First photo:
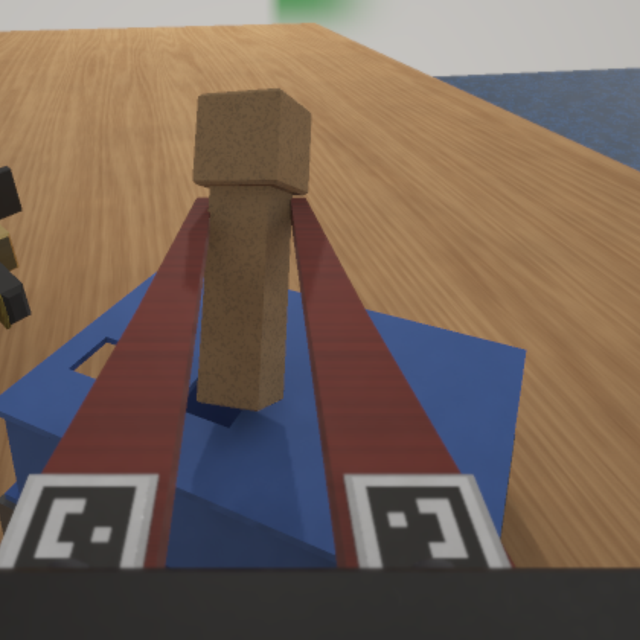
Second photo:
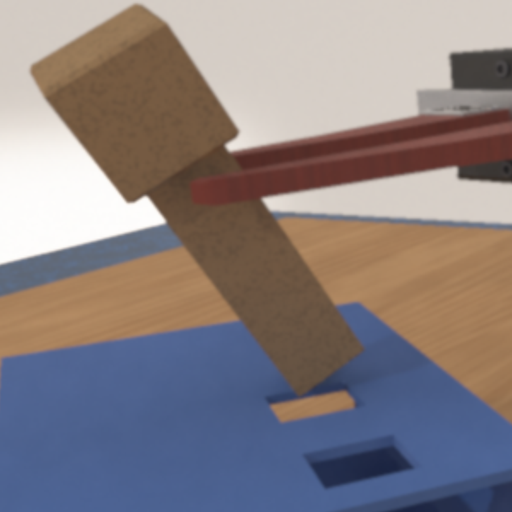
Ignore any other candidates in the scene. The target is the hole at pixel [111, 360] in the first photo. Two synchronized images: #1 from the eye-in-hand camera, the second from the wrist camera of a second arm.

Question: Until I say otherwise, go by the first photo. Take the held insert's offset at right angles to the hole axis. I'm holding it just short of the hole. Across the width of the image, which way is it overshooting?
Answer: To the right.
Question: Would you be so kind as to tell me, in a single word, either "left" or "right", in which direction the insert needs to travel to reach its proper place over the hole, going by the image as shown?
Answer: left
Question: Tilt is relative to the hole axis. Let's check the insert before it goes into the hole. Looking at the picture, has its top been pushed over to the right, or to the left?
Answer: Right
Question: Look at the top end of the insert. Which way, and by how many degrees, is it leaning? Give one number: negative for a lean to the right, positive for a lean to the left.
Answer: -7°
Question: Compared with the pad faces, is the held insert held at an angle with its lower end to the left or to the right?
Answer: left
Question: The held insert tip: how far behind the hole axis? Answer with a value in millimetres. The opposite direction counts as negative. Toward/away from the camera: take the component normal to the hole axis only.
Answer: -30
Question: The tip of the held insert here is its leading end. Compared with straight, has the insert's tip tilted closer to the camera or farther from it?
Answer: Closer to the camera.
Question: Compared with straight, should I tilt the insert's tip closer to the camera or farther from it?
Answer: Farther from the camera.
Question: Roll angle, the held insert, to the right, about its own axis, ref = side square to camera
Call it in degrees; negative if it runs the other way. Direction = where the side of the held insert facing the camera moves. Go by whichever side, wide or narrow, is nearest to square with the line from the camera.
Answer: -24
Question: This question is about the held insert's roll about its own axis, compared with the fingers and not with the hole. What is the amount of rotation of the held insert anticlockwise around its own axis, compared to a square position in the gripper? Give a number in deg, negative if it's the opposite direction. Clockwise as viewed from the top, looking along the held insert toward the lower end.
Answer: -24
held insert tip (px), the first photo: [241, 401]
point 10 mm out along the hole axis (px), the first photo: [108, 332]
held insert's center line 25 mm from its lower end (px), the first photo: [246, 303]
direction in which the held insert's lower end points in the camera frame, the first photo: [-0.05, 0.99, -0.12]
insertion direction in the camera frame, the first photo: [0.00, 0.93, 0.38]
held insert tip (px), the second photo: [320, 358]
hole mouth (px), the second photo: [361, 460]
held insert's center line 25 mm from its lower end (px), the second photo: [259, 273]
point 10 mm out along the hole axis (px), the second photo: [355, 408]
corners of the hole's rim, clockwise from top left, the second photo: [301, 454], [393, 434], [422, 466], [325, 489]
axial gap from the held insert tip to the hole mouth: 6 mm
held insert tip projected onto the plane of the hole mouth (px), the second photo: [323, 383]
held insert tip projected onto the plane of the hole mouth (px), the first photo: [241, 418]
